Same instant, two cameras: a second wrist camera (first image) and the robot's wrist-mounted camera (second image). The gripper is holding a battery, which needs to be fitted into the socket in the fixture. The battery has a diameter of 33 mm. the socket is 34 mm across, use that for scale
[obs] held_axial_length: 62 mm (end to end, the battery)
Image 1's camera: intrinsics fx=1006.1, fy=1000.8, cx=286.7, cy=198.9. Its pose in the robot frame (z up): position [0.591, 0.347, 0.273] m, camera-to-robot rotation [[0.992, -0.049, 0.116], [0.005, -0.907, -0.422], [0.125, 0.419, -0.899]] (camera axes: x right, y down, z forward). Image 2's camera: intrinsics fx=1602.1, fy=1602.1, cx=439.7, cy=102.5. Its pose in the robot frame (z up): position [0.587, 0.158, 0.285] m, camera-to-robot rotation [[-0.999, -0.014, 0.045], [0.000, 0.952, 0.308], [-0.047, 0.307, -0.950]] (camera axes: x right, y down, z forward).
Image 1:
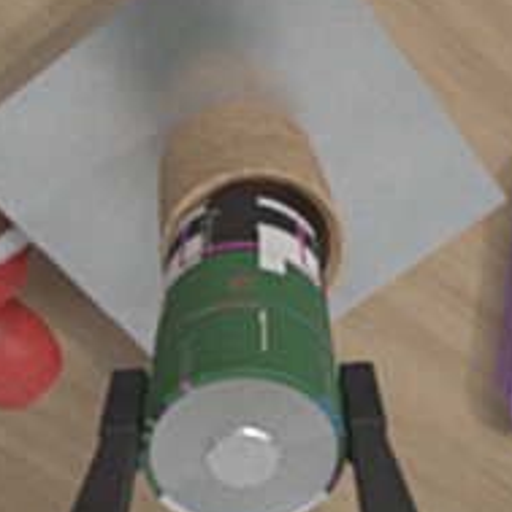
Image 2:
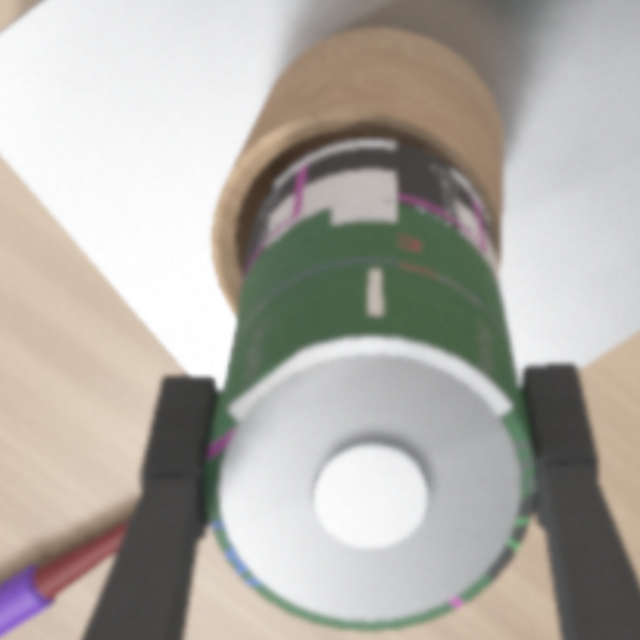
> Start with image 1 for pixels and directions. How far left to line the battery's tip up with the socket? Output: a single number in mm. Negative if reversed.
-2.7
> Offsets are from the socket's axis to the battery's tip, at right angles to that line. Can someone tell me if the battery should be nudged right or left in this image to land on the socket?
It should be nudged right.
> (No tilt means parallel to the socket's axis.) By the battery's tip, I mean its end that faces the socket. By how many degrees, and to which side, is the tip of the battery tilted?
5° to the right
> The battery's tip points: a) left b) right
b
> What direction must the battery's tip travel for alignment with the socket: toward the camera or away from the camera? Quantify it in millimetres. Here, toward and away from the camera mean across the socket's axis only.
Toward, 0.4 mm
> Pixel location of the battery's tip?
[243, 265]
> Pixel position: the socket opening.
[254, 254]
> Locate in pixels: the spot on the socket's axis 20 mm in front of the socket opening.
[264, 301]
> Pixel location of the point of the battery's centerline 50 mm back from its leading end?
[243, 411]
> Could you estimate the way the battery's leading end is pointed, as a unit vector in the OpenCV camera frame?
[-0.04, -0.44, 0.90]
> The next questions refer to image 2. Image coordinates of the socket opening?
[354, 250]
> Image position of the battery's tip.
[371, 255]
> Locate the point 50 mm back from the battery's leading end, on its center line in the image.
[371, 436]
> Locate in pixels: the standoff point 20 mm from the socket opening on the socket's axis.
[339, 313]
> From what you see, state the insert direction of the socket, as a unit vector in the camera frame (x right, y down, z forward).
[0.05, -0.31, 0.95]
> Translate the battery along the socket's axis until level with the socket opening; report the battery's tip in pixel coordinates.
[373, 245]
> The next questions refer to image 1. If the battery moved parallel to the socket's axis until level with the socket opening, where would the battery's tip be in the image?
[242, 258]
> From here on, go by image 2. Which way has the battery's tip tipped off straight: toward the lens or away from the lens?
Away from the lens, by 2°.
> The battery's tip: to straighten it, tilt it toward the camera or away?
Toward, by 2°.
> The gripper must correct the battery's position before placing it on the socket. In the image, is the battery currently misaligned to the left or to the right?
To the right
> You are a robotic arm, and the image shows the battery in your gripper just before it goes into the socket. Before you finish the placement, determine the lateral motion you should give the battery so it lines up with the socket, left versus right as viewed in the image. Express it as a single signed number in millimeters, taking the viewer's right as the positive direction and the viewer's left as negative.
-2.4 mm
